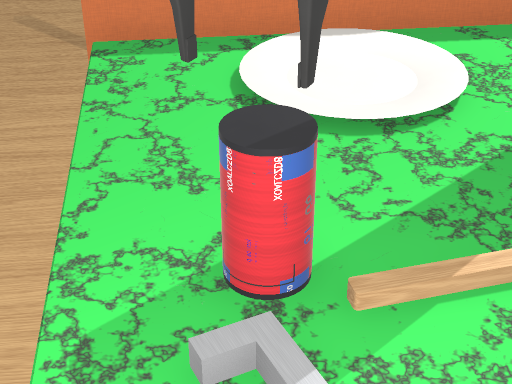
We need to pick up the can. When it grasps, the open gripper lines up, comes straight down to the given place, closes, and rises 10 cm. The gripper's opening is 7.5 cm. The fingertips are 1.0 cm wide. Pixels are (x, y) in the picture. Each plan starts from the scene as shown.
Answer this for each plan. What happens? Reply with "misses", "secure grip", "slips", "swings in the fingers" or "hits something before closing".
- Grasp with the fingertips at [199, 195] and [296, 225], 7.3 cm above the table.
slips
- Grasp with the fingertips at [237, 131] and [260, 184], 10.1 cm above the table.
secure grip
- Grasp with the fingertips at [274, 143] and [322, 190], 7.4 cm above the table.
hits something before closing
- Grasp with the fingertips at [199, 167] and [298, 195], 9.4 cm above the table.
slips
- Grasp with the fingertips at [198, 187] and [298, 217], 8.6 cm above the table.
slips
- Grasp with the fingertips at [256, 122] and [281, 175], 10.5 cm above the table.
secure grip
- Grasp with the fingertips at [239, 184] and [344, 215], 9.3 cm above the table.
hits something before closing
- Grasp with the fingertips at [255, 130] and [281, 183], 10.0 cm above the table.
secure grip
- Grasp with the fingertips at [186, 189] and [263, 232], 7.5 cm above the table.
slips
